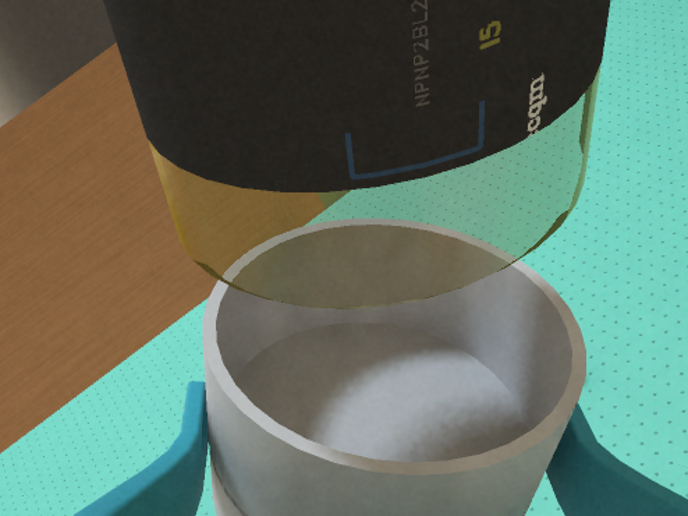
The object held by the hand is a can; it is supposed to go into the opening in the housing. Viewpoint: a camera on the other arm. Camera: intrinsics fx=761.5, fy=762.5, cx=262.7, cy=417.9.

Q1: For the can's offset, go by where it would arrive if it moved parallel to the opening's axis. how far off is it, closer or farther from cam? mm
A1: closer, 2.0 mm

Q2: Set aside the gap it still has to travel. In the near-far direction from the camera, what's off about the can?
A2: It's too near the camera.

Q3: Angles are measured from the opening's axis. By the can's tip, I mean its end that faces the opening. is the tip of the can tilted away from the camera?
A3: yes

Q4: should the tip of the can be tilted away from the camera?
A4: no

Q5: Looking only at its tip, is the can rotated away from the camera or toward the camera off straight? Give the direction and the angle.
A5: Away from the camera, 2°

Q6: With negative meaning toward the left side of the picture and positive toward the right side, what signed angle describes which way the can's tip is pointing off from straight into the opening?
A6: +11°

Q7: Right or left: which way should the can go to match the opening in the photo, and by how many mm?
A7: Right, 7.2 mm

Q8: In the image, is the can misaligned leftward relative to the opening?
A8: Yes
